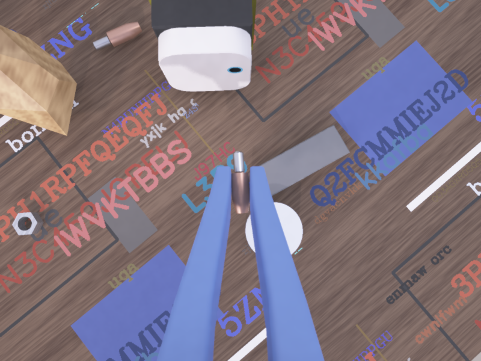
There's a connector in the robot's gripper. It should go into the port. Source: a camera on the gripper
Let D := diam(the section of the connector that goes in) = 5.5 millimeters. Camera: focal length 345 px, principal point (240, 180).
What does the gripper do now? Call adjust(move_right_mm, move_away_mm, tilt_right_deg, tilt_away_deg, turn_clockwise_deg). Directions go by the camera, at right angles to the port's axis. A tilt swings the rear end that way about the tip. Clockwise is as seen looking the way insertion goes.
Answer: adjust(0.0, -3.1, -2, -3, 0)
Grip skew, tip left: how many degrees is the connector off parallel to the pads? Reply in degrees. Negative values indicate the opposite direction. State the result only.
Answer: 4
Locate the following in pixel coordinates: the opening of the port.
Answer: (235, 70)
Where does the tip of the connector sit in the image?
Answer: (237, 151)
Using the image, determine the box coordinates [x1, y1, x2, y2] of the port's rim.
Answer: [229, 67, 241, 72]
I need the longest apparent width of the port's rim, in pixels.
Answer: 12 px
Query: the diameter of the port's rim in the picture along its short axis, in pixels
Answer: 5 px
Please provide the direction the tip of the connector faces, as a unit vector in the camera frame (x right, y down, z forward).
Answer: [-0.07, -1.00, 0.05]
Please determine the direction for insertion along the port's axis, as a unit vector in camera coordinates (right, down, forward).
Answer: [-0.03, -0.99, 0.10]
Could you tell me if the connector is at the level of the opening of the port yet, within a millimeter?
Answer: No
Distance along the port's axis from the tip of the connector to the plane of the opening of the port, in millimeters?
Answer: 42 mm
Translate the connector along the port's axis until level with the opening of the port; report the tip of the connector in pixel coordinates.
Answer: (235, 72)
